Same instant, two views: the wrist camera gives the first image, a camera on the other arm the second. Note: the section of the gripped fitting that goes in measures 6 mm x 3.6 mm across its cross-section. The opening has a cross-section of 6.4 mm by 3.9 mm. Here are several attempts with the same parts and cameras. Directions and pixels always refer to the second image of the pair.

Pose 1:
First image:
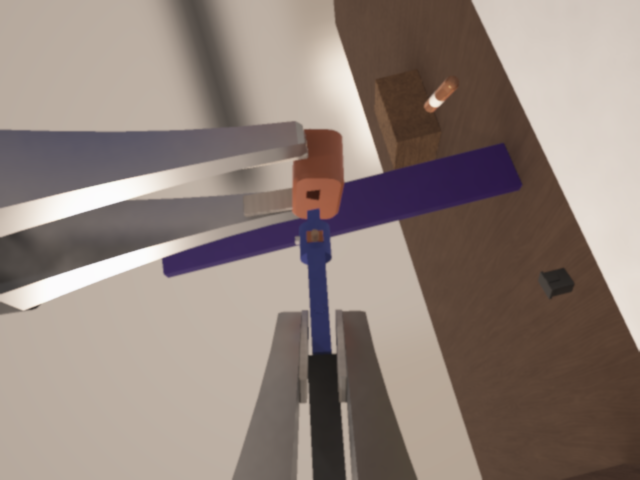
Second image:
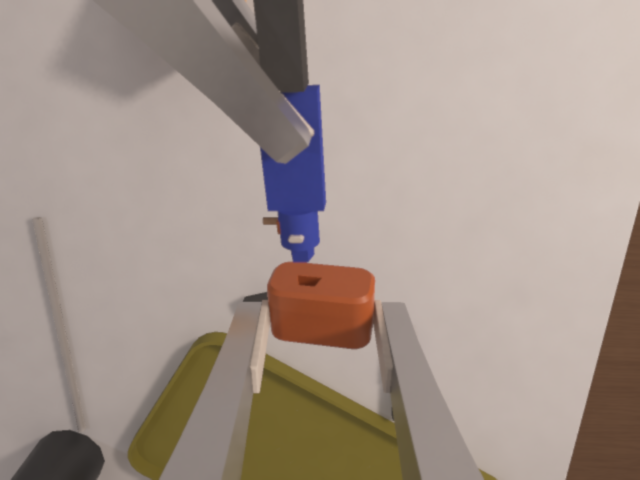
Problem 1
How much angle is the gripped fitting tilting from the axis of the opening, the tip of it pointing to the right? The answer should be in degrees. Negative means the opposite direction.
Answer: 2

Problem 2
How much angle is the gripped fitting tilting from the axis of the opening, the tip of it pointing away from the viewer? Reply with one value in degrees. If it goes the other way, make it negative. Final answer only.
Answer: -3

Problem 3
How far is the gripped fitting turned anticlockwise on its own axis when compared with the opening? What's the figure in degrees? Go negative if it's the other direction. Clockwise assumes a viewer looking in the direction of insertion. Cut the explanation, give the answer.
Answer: 4
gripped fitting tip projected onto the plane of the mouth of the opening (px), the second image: [302, 280]
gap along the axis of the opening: 6.7 mm

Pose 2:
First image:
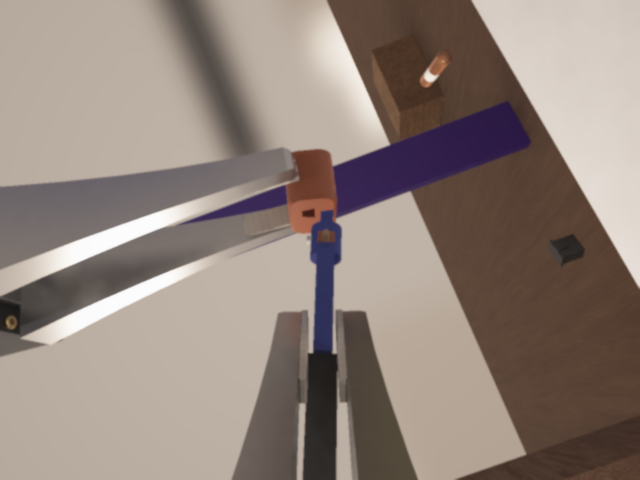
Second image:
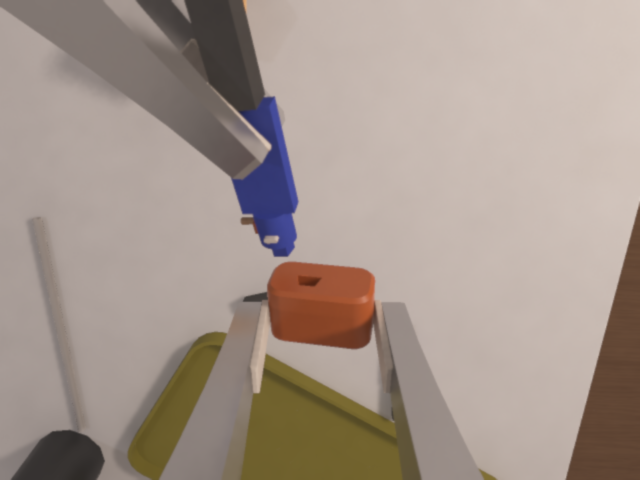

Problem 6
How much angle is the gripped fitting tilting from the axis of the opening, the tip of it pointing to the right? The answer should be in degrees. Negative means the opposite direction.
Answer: 8

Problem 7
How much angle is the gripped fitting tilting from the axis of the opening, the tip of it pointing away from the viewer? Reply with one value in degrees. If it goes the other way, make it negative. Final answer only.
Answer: 6

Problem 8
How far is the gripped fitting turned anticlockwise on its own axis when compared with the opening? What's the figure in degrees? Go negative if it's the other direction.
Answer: 0
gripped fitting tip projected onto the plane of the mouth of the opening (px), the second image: [283, 266]
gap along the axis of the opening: 4.4 mm

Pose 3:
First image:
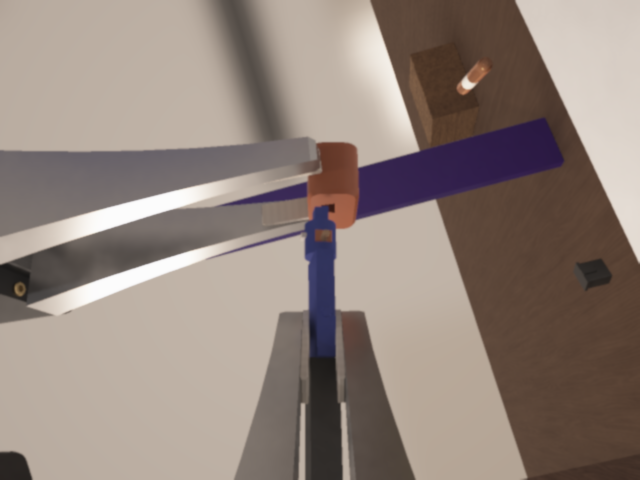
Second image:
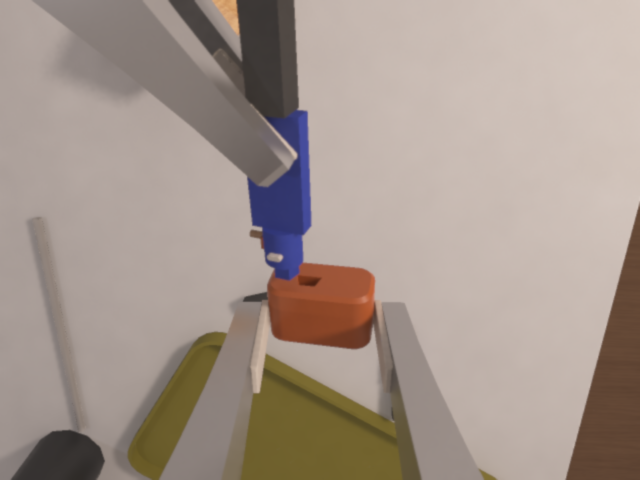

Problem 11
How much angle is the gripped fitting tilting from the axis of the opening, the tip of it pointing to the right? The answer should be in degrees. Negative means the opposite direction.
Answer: 0

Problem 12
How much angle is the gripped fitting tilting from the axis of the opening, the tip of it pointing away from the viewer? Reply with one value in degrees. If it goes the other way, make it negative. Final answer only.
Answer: -1

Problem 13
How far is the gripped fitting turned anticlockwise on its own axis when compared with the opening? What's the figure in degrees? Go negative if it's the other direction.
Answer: -11
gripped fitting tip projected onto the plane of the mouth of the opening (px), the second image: [286, 284]
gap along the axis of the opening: 2.9 mm

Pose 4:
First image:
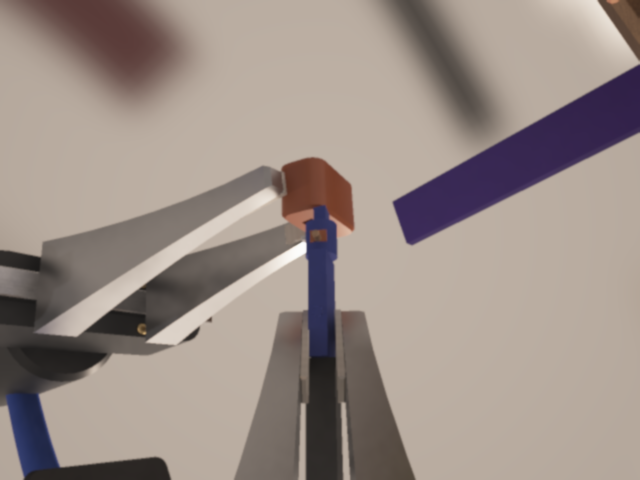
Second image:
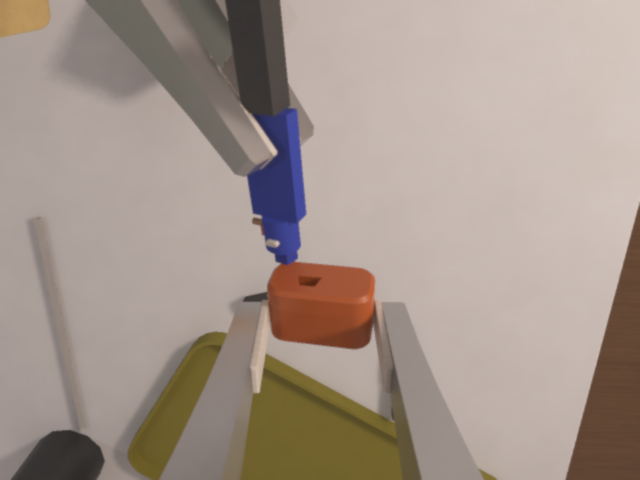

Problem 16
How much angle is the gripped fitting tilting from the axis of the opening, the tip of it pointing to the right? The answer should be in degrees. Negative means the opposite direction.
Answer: 2

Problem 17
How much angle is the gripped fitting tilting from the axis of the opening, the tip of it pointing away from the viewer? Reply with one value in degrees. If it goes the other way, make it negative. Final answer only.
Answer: 0

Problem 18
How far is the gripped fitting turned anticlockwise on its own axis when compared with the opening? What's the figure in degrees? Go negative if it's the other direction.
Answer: -17
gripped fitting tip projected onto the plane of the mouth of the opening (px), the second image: [285, 261]
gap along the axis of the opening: 0.3 mm

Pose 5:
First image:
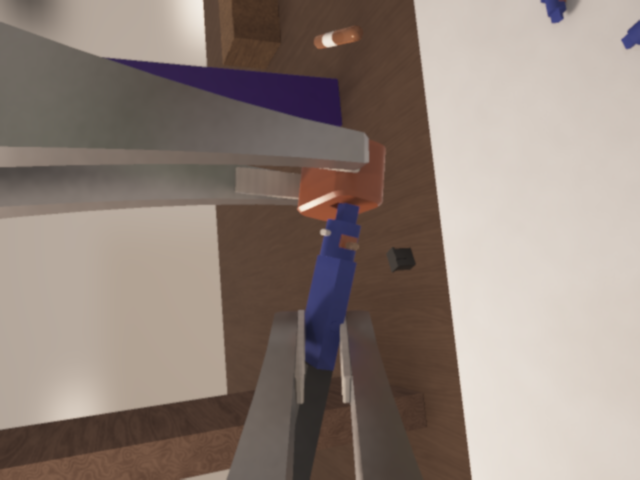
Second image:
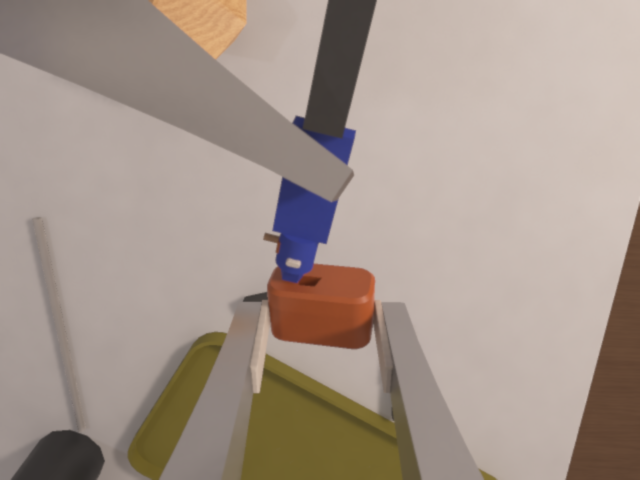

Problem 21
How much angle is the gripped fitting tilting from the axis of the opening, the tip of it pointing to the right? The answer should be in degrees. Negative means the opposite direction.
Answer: -13

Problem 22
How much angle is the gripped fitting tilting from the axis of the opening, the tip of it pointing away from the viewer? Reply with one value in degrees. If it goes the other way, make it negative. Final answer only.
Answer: 4

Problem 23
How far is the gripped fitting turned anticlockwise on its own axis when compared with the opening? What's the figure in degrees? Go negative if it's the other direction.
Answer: 3
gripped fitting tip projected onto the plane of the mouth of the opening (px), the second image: [291, 279]
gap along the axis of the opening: 0.7 mm
